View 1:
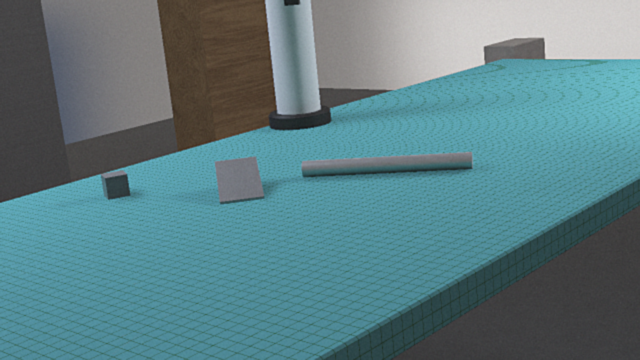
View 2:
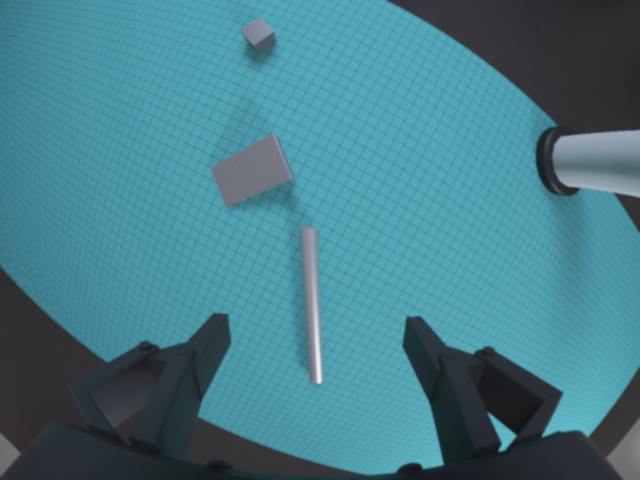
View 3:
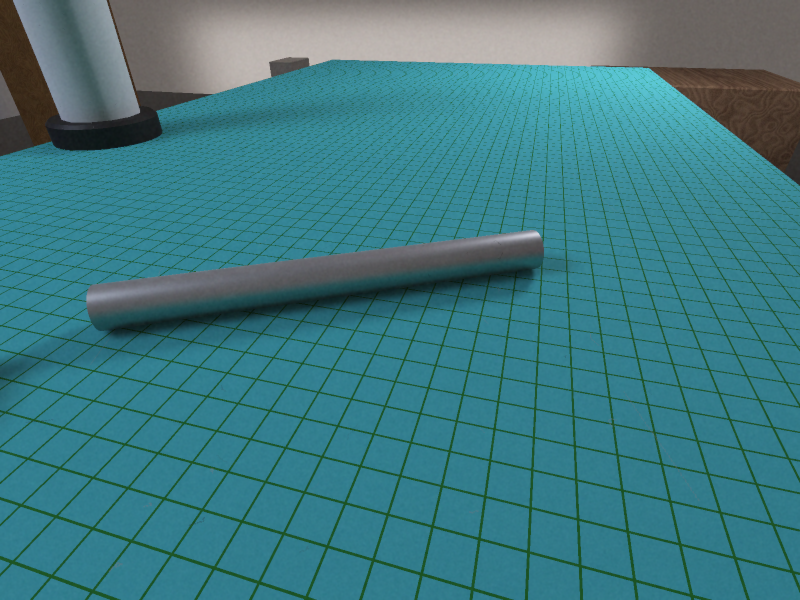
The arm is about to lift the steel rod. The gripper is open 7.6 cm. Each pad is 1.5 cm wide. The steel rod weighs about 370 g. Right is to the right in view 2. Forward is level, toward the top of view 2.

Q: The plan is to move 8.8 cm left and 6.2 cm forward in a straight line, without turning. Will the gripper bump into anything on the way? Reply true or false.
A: false
